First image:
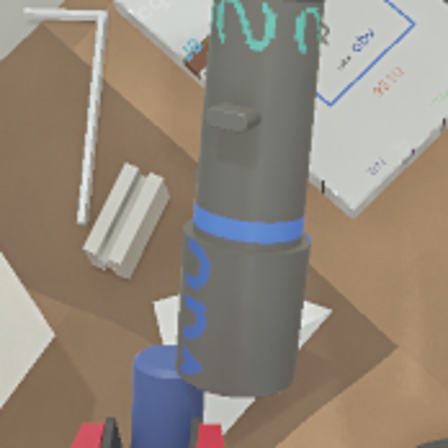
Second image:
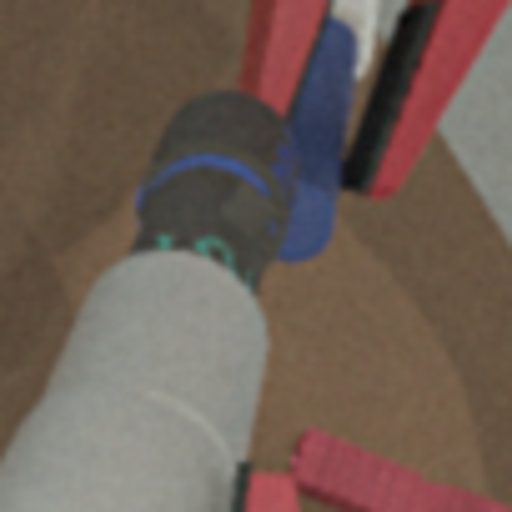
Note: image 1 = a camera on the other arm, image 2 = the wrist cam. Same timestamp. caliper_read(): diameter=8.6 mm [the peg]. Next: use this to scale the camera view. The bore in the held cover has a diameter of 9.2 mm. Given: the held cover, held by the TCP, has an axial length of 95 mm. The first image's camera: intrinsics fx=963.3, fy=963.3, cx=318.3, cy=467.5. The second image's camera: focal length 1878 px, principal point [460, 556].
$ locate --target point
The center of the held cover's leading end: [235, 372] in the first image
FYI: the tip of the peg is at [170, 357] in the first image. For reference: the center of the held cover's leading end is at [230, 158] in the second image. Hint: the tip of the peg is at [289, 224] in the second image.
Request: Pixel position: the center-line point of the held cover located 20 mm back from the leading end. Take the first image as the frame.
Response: [251, 195]
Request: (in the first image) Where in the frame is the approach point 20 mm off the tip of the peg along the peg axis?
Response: [180, 184]
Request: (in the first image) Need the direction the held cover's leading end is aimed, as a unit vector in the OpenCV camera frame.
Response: [-0.13, 0.86, 0.50]
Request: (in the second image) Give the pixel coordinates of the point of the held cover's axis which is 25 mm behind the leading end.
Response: [200, 252]
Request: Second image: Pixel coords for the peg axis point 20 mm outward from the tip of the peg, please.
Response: [273, 302]
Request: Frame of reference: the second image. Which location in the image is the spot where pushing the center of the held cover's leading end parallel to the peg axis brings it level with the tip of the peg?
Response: [231, 155]
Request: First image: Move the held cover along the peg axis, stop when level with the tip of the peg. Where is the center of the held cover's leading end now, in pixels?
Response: [234, 379]
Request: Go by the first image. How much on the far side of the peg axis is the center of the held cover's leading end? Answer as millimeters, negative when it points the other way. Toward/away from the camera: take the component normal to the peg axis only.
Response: -4.6
